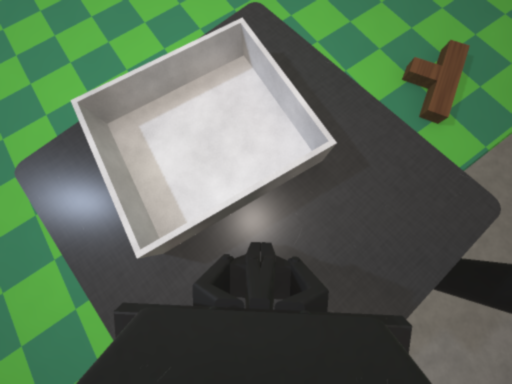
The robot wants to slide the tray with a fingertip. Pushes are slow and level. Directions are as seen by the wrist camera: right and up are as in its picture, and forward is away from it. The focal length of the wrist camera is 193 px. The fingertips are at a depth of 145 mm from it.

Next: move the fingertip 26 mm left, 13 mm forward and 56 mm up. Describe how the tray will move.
It slides along with almost no turn.
